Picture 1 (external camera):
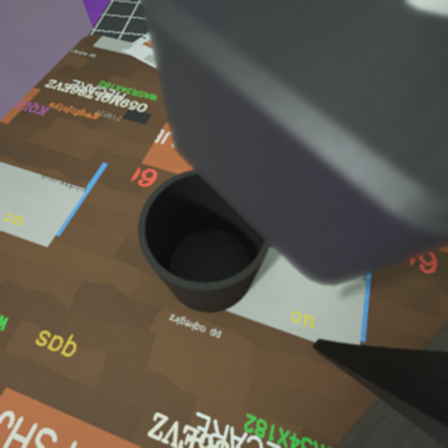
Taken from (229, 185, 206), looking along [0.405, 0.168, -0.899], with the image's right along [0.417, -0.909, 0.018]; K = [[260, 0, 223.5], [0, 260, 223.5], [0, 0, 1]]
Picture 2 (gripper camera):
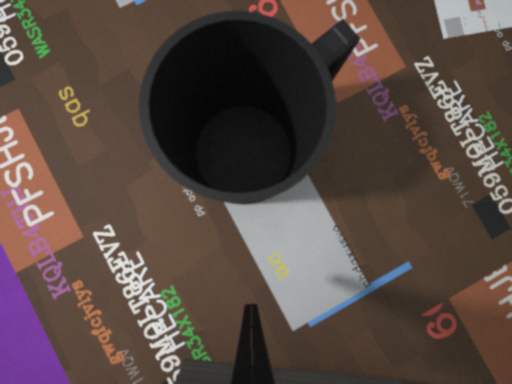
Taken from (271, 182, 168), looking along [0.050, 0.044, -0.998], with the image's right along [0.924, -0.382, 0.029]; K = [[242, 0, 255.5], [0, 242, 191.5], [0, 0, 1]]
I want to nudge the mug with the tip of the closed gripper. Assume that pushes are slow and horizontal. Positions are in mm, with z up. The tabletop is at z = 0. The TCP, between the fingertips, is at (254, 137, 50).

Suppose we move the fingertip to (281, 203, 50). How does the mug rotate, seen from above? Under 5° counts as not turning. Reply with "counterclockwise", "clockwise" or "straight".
straight
